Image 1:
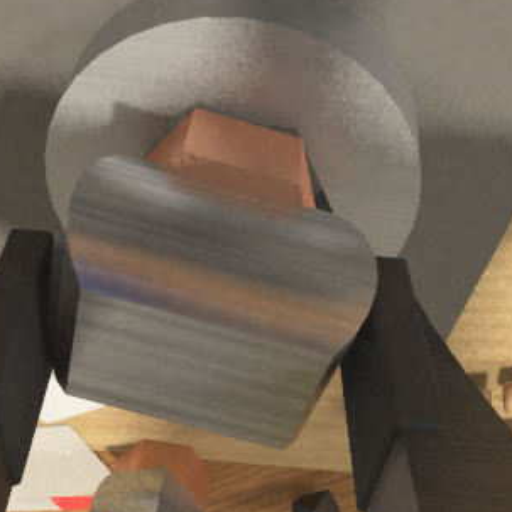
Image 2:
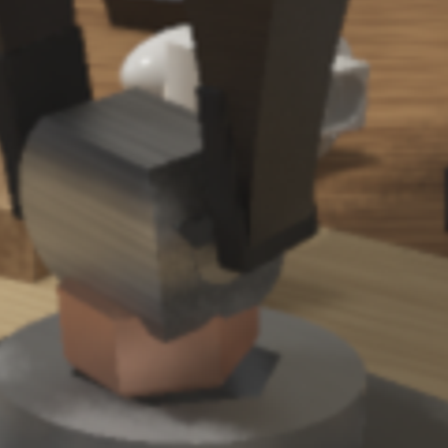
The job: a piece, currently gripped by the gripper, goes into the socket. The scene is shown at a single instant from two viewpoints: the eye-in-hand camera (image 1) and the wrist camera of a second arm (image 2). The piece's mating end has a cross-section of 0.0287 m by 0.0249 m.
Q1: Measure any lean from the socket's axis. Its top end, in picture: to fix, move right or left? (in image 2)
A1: right
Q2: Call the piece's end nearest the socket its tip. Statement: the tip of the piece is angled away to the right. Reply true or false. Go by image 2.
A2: true
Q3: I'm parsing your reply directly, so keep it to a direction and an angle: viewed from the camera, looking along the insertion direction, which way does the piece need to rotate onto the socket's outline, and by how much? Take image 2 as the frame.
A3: counterclockwise 10°
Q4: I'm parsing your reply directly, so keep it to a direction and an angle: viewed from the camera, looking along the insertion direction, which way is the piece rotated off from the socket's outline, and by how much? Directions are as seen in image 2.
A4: clockwise 10°
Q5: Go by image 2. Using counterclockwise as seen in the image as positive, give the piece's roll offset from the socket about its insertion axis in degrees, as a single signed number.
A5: -10
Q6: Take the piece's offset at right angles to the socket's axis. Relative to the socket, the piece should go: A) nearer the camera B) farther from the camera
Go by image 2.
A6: B
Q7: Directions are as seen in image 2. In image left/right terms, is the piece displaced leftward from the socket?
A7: Yes
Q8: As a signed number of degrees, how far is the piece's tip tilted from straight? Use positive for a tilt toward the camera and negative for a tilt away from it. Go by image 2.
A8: -6°
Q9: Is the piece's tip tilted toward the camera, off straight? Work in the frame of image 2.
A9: No.
